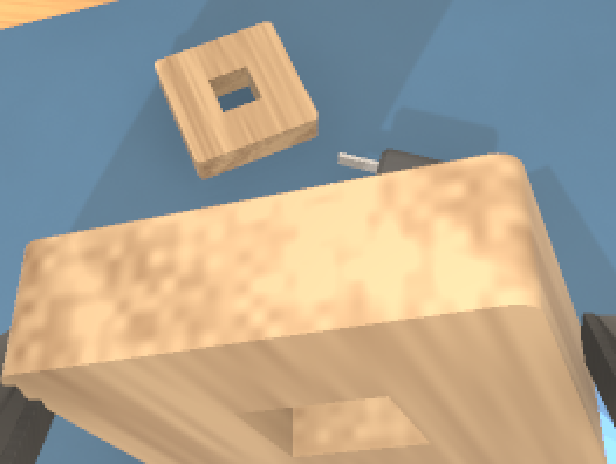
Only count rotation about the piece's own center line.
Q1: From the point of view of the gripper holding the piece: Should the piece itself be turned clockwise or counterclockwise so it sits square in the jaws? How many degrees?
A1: clockwise, 20°
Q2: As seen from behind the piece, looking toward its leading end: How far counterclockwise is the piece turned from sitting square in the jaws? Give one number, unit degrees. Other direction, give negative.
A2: 20
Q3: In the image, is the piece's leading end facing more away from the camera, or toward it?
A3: away
